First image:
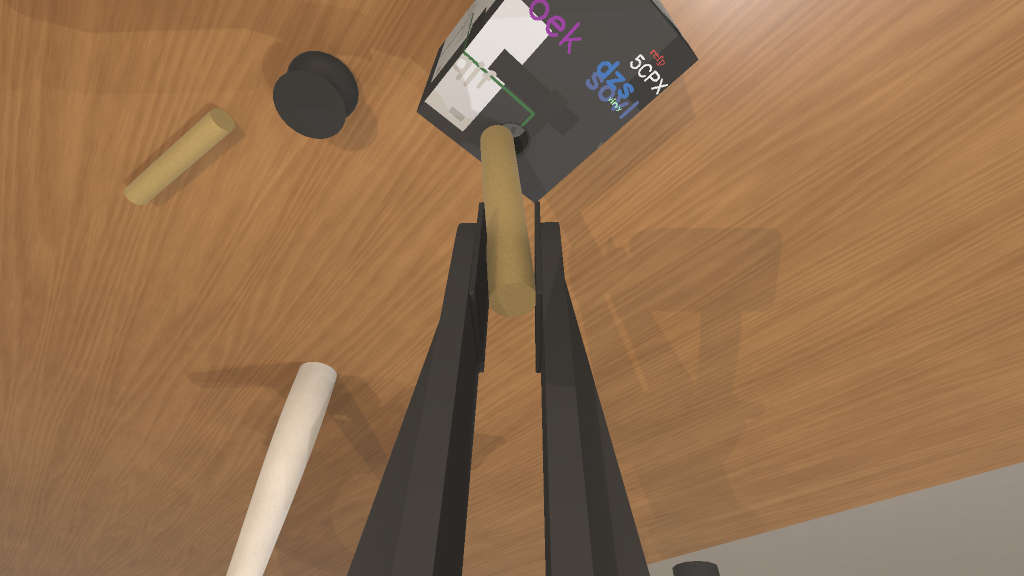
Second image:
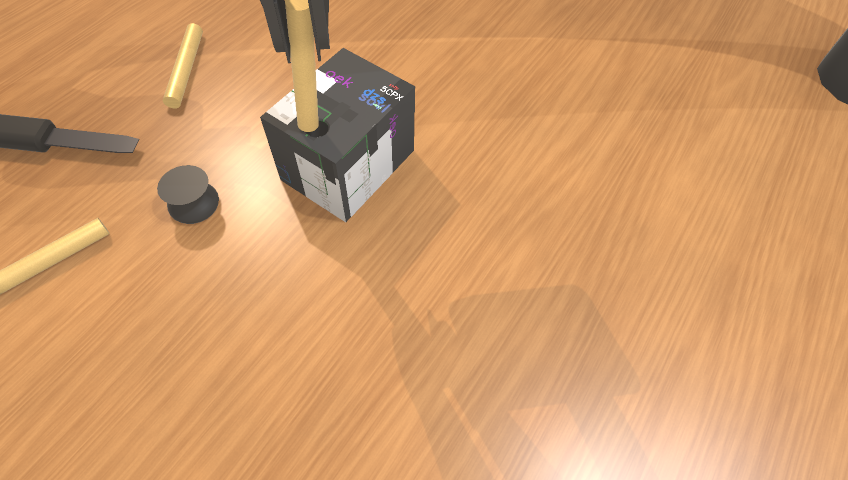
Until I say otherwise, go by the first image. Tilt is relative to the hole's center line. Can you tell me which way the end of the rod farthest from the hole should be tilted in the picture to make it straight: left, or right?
Left

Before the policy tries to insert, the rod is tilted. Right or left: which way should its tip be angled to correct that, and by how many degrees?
Right, 5 degrees

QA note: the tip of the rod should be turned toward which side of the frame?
Right

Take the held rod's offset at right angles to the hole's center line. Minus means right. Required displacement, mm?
-4.0 mm

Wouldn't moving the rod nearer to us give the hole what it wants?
No

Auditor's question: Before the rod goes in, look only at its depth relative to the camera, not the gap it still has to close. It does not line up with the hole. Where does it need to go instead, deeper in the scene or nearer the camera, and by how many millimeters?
Deeper in the scene, 0.7 mm

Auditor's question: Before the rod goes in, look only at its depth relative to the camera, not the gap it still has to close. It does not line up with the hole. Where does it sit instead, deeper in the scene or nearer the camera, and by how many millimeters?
Nearer the camera, 0.7 mm
